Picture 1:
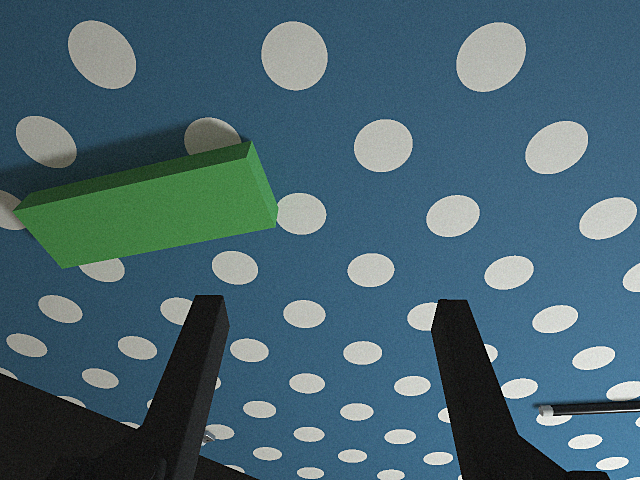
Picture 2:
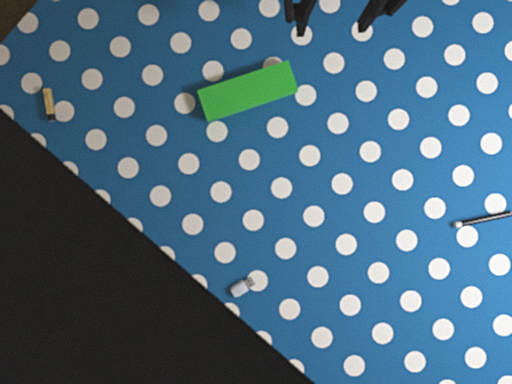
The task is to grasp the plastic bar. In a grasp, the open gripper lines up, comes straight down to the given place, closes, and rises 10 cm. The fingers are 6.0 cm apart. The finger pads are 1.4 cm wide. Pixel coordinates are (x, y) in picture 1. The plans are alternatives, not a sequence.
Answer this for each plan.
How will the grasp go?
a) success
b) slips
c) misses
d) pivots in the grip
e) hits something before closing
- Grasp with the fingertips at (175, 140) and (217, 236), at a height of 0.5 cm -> a
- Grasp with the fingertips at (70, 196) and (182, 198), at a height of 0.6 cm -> e
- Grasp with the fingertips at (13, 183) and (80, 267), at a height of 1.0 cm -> a
